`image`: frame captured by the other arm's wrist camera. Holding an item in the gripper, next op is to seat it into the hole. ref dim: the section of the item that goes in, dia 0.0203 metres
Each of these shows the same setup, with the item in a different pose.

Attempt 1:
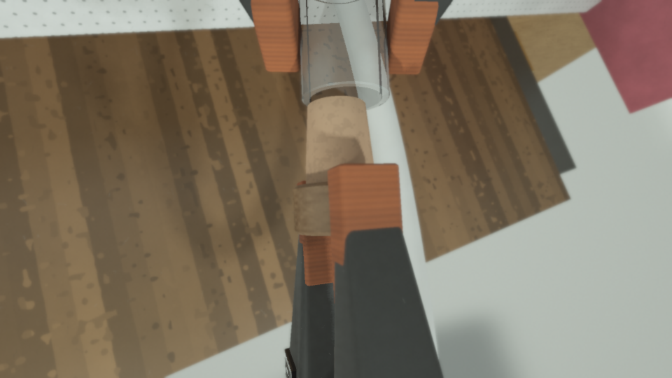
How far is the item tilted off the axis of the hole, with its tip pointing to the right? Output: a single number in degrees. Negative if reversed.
-1
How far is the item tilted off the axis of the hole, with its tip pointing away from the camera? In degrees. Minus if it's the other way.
1
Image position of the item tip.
(336,106)
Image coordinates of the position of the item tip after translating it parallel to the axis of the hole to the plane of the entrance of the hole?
(336,105)
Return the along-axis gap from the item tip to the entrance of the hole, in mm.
0.3

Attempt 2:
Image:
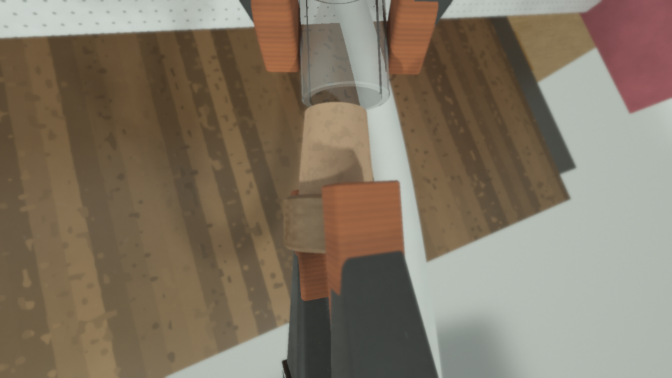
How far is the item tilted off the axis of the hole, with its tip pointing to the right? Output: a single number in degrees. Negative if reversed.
2
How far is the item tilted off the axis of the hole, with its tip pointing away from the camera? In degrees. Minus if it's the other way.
2
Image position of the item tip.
(335,113)
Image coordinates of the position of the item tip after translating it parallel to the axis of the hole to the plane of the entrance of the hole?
(335,99)
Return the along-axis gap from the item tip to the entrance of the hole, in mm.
4.0

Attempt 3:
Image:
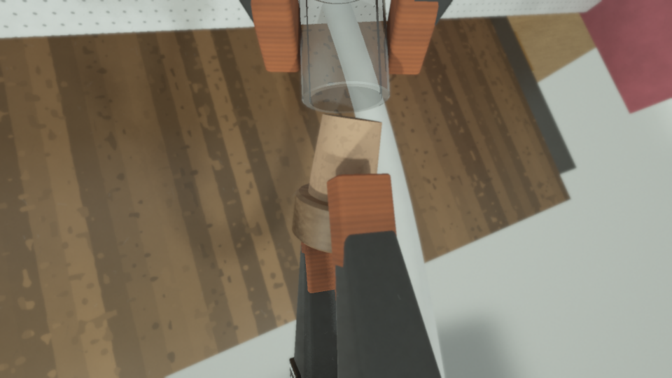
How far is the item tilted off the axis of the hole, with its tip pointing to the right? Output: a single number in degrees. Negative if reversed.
11
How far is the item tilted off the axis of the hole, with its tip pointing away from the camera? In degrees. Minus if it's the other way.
-18
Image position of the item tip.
(352,117)
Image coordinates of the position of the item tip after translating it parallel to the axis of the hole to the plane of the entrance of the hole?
(351,101)
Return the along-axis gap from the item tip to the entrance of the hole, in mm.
4.7

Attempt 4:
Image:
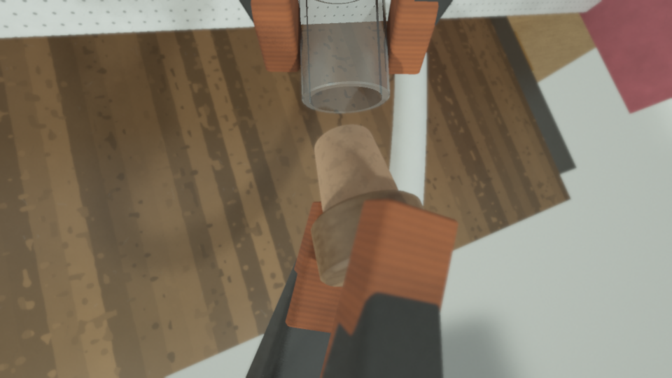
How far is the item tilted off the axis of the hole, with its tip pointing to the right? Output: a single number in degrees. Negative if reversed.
-12
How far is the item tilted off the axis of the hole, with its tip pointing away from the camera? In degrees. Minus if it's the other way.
26
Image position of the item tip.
(343,145)
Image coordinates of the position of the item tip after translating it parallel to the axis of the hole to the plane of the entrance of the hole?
(341,103)
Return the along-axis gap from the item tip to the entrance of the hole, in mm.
12.4
